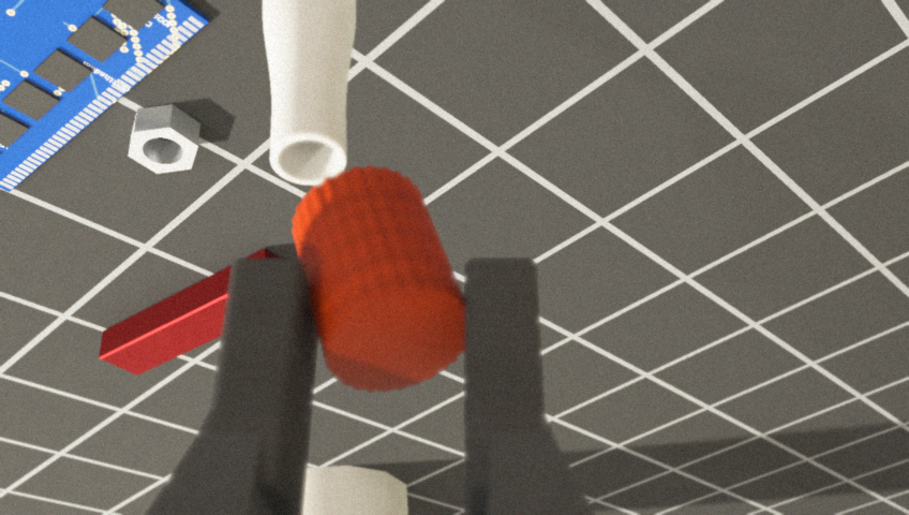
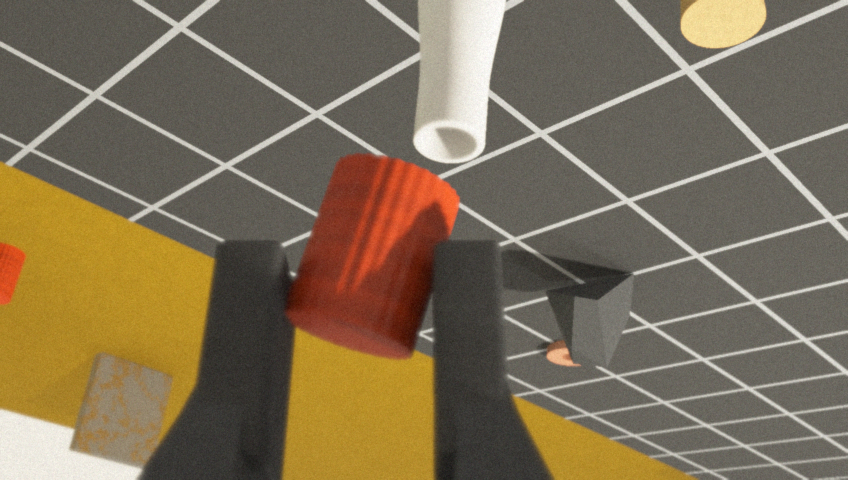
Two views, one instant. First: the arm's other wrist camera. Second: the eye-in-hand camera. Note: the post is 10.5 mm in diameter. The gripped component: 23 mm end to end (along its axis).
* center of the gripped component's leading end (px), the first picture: (359, 218)
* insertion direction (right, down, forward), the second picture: [0.09, -0.88, 0.47]
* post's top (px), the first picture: (308, 160)

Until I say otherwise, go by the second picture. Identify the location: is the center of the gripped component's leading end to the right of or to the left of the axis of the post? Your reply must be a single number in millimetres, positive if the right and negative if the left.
-6.7

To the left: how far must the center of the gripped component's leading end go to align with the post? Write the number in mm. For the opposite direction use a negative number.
-6.7
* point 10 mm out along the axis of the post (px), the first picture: (308, 217)

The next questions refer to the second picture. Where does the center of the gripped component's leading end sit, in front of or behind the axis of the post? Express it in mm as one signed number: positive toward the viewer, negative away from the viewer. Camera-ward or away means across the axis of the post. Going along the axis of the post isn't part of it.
1.8
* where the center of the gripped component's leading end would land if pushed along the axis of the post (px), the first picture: (357, 167)
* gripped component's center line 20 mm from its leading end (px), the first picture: (395, 327)

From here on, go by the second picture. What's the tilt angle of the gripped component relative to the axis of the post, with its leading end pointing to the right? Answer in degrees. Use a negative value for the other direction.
11

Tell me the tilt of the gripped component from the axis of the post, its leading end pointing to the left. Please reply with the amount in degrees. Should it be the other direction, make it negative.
-11

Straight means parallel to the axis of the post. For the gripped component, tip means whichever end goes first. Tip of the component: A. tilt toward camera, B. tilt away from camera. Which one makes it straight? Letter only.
B

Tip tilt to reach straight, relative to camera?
9° away from the camera.
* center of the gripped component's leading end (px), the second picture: (397, 185)
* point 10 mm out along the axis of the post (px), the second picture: (443, 201)
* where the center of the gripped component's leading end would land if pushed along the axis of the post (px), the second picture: (404, 131)
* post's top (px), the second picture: (448, 143)
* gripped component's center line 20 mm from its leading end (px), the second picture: (352, 318)

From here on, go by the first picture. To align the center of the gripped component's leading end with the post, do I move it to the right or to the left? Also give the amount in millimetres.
left, 6.7 mm
